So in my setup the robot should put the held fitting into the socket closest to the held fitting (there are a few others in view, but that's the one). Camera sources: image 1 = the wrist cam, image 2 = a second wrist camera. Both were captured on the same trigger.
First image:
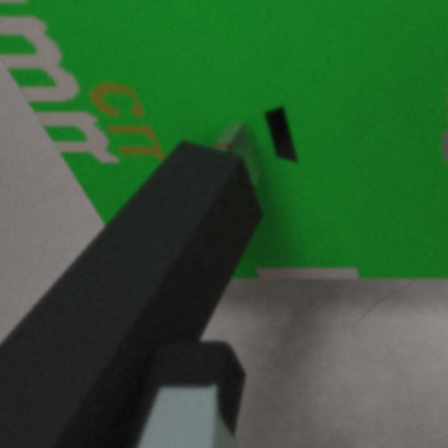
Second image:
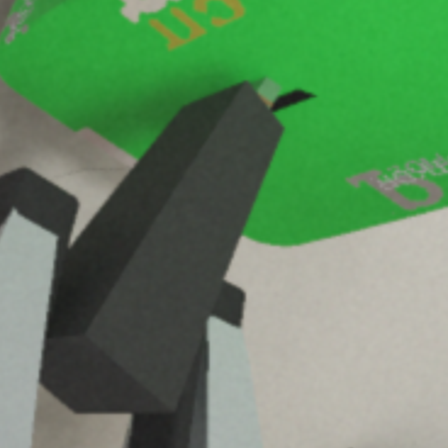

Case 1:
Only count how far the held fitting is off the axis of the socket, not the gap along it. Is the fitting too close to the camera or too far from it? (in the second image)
Too close

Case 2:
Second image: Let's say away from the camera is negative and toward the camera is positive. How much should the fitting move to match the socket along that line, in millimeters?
-1.9 mm

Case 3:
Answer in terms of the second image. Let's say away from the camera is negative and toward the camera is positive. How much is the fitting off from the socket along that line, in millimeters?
+1.9 mm

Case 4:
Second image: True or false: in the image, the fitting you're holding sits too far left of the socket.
True

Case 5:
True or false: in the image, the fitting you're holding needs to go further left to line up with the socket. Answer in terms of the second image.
False

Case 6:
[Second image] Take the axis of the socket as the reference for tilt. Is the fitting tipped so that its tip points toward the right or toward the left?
Its tip points toward the right.

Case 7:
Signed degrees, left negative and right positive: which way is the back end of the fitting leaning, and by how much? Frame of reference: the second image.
-14°

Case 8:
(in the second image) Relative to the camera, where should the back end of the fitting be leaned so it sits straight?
Away from the camera

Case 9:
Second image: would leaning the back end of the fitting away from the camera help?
yes

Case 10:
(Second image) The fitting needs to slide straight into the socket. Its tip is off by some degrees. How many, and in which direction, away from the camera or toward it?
12 degrees, away from the camera.
